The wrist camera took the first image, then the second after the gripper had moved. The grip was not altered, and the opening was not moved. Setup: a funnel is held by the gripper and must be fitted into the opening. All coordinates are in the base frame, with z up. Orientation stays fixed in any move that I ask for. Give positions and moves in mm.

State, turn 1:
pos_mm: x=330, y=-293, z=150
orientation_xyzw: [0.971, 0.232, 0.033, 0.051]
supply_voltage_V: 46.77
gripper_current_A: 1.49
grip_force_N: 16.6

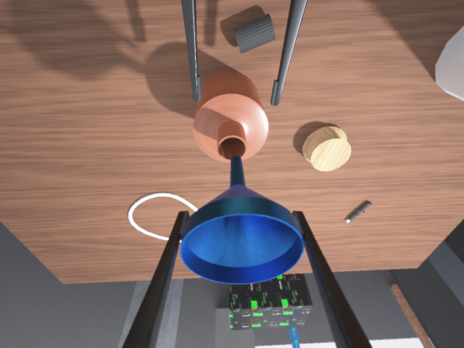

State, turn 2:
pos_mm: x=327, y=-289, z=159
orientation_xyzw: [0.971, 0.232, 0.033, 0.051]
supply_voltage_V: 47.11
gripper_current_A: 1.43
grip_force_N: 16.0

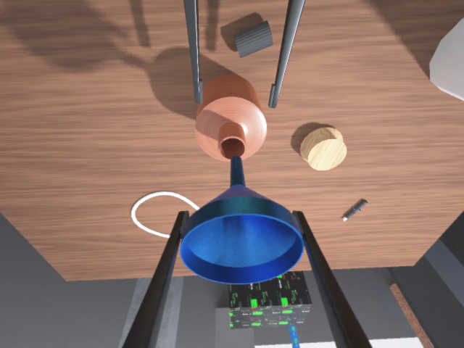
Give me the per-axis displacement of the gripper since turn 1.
x=-3, y=4, z=9
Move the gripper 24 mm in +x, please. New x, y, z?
x=351, y=-289, z=159
